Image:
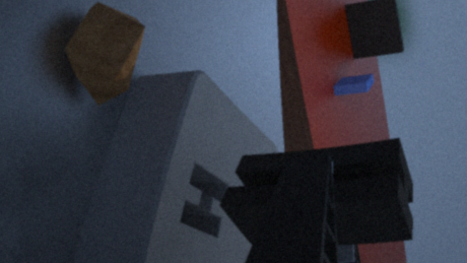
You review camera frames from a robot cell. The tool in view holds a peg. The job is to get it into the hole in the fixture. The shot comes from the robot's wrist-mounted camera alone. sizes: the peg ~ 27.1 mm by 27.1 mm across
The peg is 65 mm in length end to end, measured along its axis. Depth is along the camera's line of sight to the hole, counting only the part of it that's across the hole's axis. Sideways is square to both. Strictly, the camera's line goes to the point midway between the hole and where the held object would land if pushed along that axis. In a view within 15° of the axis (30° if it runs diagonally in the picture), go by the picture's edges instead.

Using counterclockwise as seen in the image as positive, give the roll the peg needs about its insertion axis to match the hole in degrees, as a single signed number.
22

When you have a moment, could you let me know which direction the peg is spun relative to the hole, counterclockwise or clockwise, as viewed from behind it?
Clockwise

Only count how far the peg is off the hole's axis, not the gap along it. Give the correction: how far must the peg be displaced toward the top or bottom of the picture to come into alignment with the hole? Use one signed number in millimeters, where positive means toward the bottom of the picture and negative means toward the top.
+2.3 mm

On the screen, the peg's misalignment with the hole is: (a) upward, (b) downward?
(a) upward

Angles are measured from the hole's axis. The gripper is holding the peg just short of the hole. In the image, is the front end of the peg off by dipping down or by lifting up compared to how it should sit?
down

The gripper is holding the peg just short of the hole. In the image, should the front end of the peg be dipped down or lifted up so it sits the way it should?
up

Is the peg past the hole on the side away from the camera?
No
